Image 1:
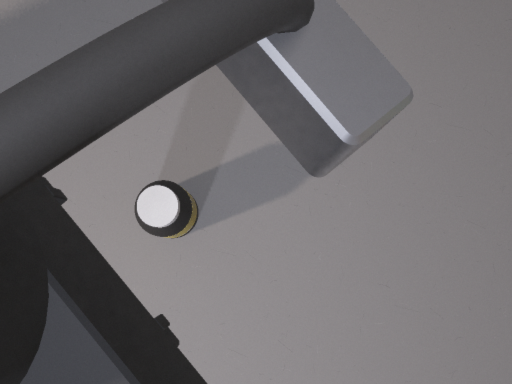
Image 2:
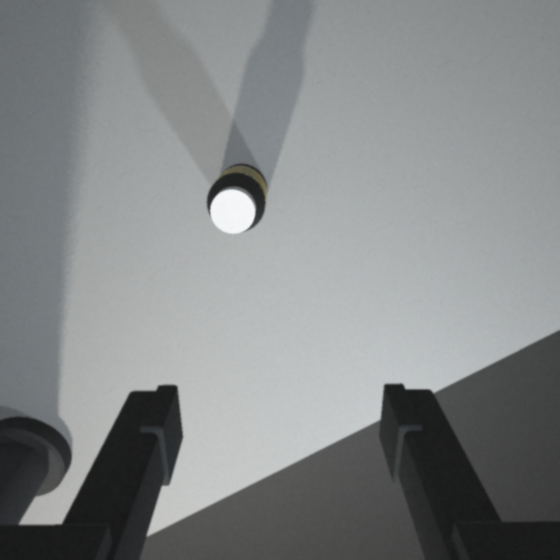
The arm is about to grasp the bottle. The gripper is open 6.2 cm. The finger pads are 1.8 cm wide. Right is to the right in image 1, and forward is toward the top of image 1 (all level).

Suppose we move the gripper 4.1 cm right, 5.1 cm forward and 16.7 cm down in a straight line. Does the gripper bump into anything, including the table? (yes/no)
no
